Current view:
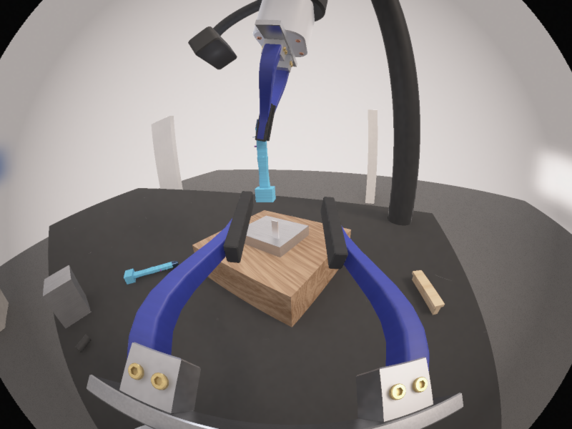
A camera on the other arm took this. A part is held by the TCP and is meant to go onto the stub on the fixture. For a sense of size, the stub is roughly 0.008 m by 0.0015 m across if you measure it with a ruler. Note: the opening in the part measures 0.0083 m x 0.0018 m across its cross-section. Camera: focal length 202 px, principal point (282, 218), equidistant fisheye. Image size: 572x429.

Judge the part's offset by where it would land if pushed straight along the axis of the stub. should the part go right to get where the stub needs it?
yes
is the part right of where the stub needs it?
no
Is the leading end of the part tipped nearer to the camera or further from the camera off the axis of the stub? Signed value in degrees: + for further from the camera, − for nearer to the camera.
0
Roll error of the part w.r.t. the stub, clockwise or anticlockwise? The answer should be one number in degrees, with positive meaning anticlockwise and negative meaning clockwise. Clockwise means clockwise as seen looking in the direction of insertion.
26
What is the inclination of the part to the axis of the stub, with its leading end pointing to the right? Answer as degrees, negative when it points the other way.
0
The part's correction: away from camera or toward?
Toward the camera.
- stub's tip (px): (274, 220)
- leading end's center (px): (265, 200)
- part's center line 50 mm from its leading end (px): (262, 154)
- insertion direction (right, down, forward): [0.05, 0.92, 0.38]
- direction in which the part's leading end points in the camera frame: [0.05, 0.92, 0.38]
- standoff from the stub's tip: 18.6 mm
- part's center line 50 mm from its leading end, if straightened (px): (262, 154)
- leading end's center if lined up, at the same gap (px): (273, 204)
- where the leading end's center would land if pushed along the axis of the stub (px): (267, 216)
